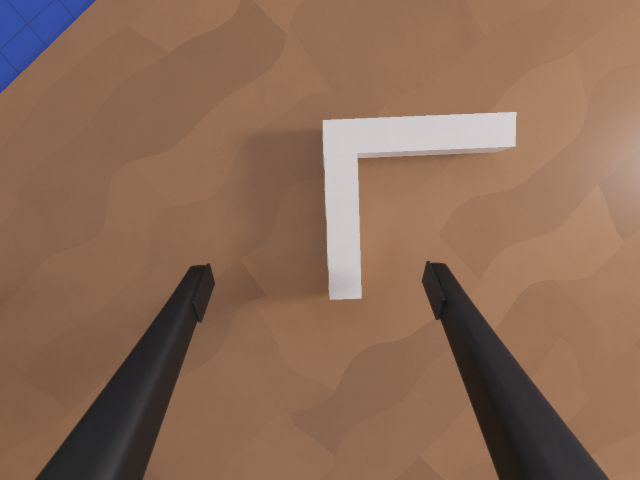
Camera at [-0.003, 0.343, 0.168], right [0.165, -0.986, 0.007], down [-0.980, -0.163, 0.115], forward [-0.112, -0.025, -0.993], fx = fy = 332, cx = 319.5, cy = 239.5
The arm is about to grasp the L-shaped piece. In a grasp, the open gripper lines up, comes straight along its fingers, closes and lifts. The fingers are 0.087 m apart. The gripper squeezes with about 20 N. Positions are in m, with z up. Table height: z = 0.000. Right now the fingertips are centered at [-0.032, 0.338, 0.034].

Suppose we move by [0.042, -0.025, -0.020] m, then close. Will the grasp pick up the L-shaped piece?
Yes

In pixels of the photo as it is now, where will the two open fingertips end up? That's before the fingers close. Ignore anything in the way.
[292, 183] and [481, 182]

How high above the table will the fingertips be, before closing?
0.013 m

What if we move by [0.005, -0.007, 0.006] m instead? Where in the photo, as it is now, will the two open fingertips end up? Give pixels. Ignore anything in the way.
[226, 266] and [448, 263]

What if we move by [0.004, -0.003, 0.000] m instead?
[221, 265] and [432, 263]

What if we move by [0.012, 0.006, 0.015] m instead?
[187, 248] and [427, 246]

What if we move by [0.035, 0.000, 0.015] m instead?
[212, 186] and [457, 184]
